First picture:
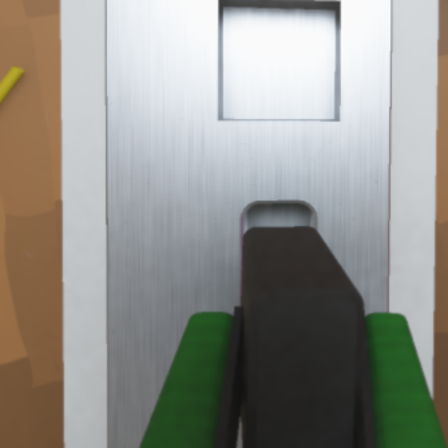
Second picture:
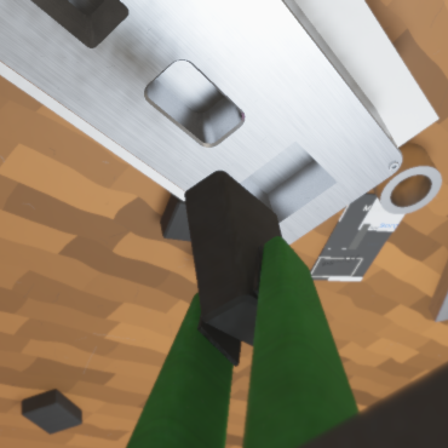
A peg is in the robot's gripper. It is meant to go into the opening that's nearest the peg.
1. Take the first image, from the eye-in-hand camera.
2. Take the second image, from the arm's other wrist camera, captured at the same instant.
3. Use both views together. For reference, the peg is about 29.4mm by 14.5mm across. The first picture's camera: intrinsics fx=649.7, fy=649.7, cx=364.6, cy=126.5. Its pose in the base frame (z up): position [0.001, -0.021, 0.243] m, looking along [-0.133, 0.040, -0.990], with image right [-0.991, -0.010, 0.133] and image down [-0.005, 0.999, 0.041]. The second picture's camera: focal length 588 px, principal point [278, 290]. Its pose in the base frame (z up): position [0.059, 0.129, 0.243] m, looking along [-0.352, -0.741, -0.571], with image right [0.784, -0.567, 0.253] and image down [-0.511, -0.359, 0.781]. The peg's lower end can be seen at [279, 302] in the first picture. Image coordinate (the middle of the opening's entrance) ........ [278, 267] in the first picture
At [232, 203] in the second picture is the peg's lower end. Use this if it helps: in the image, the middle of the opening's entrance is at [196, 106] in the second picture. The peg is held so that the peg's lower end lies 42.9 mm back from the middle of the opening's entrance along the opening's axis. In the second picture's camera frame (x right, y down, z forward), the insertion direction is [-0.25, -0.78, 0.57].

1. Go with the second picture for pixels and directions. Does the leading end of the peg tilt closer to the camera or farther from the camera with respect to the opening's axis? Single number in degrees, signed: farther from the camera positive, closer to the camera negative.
-2
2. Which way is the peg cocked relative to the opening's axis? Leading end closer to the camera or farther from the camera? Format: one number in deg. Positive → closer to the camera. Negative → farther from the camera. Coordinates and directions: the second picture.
+2
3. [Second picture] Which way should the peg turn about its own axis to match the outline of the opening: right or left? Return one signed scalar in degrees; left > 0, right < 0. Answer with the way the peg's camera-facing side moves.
+1
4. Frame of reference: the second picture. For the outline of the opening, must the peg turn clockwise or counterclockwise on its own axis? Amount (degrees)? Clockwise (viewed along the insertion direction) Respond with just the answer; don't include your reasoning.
1 deg counterclockwise
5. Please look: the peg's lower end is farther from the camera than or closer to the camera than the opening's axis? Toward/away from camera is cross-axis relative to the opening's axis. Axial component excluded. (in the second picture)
farther
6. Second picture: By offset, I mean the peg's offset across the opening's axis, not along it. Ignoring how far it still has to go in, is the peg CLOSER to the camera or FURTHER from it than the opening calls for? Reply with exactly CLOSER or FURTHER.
FURTHER
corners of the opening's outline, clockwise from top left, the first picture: [244, 204], [313, 203], [312, 329], [243, 331]
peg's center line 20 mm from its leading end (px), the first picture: [289, 340]
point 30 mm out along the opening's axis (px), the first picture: [279, 303]
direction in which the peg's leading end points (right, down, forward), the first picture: [-0.21, -0.04, 0.98]
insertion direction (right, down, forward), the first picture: [-0.13, -0.04, 0.99]
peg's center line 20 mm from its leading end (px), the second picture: [243, 256]
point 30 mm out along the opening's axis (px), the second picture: [214, 166]
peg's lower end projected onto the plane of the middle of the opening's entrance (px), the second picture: [205, 114]
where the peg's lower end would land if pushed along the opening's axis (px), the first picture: [279, 250]
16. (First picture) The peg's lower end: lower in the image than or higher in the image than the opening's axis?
higher
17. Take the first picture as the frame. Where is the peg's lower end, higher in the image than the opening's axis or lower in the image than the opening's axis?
higher
